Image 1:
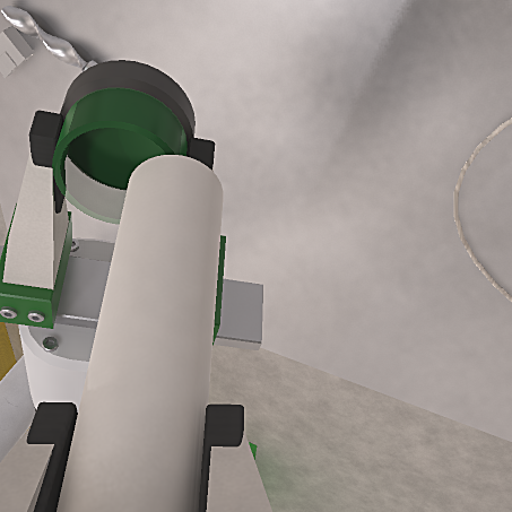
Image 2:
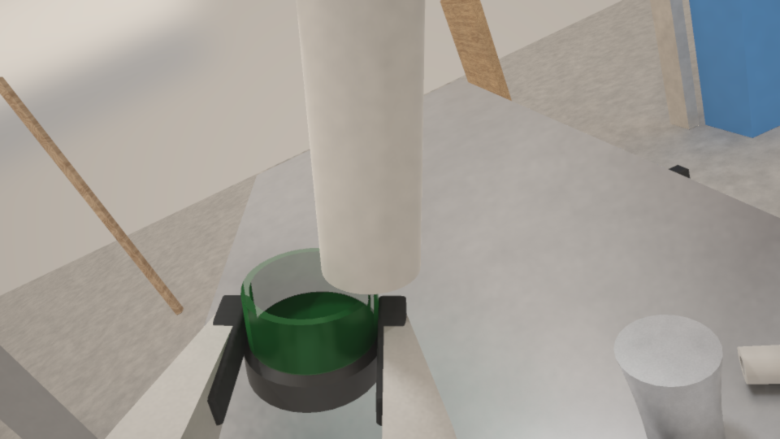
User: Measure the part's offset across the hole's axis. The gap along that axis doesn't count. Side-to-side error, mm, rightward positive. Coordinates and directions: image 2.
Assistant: 14 mm
